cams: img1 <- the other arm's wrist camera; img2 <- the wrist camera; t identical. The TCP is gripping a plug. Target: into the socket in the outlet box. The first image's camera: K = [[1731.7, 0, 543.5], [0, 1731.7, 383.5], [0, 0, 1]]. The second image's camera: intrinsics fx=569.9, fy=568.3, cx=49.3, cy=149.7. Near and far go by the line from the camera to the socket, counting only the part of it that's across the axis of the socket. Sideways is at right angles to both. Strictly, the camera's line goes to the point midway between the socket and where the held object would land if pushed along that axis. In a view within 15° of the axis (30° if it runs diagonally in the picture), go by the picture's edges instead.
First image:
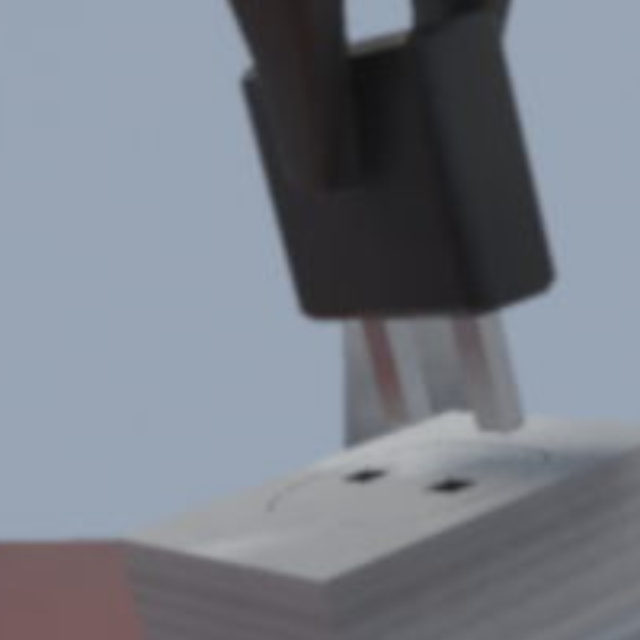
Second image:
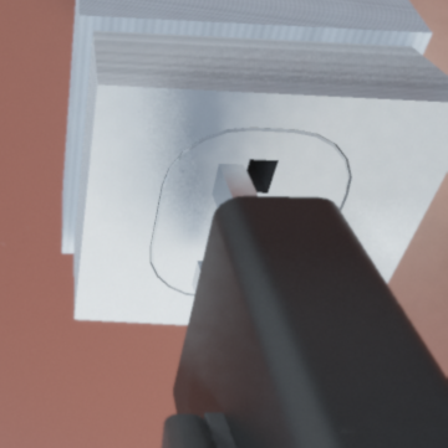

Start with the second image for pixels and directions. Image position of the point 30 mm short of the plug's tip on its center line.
(266, 376)
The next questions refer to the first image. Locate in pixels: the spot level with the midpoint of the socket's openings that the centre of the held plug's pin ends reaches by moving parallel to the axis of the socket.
(463, 465)
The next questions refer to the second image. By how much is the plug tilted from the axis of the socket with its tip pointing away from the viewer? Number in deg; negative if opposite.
0
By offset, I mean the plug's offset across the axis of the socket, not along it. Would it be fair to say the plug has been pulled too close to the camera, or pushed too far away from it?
pulled
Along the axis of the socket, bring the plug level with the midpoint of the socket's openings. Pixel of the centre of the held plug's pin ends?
(208, 205)
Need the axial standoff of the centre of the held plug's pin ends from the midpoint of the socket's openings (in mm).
6 mm
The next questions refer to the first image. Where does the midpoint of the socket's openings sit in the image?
(406, 480)
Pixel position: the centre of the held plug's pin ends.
(454, 426)
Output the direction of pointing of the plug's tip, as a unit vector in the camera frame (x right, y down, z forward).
[0.22, 0.95, 0.21]
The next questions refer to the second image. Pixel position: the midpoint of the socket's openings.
(244, 222)
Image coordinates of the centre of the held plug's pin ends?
(214, 227)
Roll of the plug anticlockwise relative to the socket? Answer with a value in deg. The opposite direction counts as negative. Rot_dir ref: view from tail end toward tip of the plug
1
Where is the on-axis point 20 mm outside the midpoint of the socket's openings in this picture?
(276, 305)
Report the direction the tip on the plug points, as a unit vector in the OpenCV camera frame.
[0.01, -0.56, 0.83]
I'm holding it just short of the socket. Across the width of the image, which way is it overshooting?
To the left.
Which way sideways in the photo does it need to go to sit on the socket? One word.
right
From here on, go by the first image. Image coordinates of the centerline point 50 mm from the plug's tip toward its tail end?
(370, 85)
